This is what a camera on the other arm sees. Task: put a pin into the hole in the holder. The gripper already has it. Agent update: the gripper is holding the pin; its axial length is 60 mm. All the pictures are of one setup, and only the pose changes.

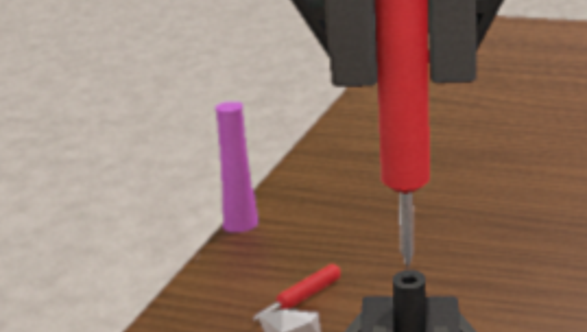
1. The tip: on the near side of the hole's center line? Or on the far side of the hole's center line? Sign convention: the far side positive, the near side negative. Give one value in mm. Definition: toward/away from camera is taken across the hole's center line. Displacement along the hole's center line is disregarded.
-3.7
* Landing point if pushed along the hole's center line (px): (408, 289)

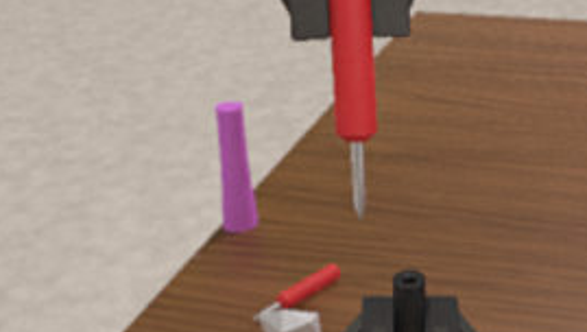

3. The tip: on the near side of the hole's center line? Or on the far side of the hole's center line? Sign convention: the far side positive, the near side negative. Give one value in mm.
+20.0
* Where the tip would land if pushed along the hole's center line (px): (361, 229)

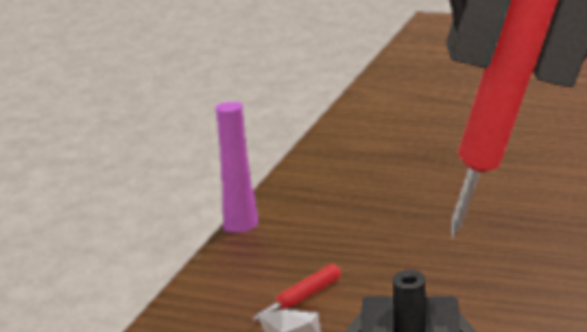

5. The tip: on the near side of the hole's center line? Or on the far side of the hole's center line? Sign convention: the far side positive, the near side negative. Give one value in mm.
+12.7
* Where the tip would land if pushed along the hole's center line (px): (452, 244)

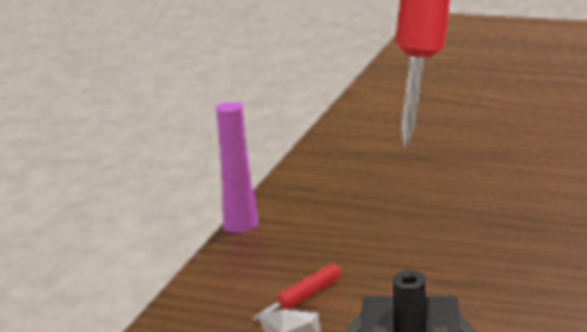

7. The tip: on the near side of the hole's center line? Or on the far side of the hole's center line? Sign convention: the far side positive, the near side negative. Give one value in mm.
-1.4
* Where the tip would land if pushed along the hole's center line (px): (408, 283)

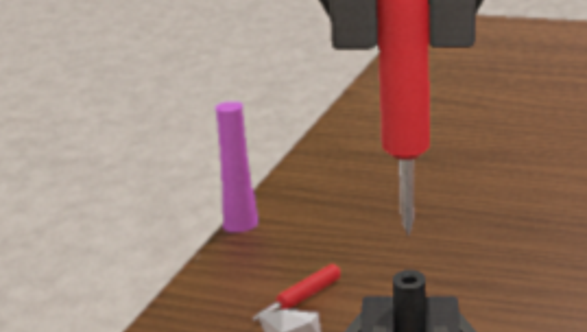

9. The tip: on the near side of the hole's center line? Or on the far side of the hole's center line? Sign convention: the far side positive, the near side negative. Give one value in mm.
0.0
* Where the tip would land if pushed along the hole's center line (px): (409, 278)

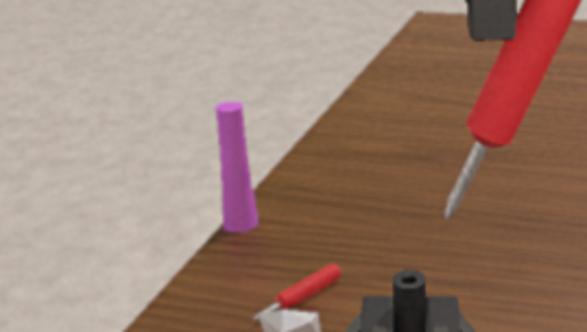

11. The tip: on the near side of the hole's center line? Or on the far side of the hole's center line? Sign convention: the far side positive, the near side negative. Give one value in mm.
-3.3
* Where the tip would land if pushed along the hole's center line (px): (446, 288)

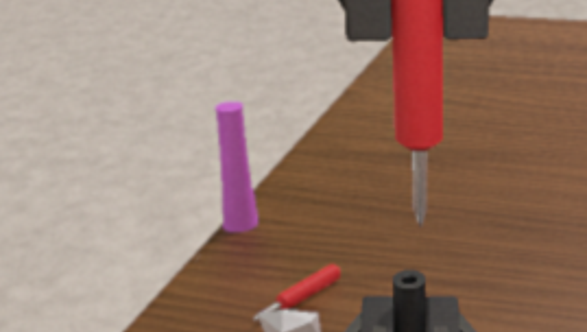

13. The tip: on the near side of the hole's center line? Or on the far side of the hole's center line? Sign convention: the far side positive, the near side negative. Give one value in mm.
+1.3
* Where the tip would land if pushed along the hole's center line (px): (421, 275)

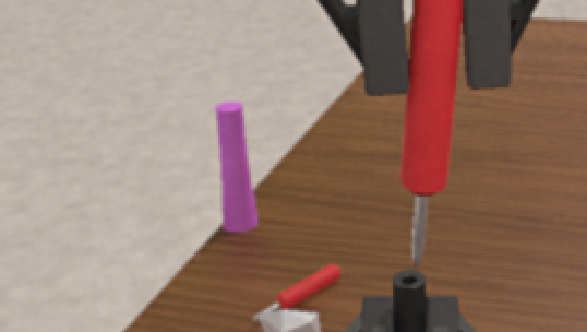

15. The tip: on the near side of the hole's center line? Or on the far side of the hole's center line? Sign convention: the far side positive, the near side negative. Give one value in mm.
+2.6
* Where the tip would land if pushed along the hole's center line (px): (416, 271)
